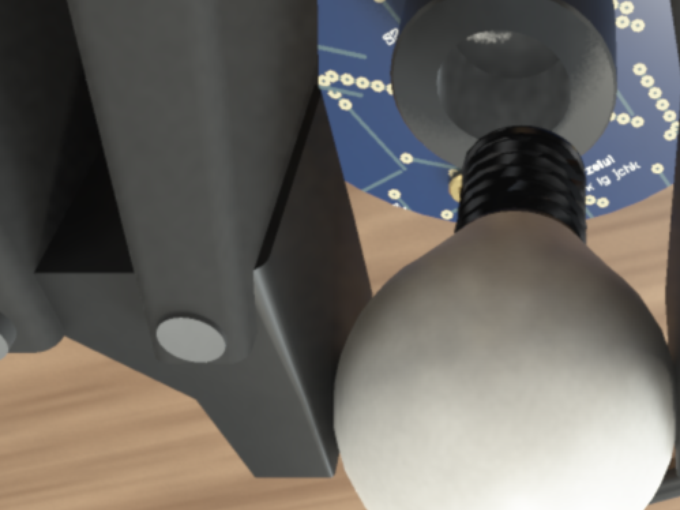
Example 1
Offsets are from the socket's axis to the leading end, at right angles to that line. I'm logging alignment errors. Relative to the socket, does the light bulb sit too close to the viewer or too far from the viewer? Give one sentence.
It sits too far from the viewer.
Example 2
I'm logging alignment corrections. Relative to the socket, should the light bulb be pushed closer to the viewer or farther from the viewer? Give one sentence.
It should be pushed closer to the viewer.
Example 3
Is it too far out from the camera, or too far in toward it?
Too far out from the camera, 4.0 mm.
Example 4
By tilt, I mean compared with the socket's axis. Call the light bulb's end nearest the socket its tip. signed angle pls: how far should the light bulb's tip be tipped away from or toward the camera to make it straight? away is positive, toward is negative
+1.9°
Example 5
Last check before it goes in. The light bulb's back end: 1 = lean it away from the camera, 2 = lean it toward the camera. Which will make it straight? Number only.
2
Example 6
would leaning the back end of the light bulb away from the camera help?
no
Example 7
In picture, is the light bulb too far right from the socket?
Yes
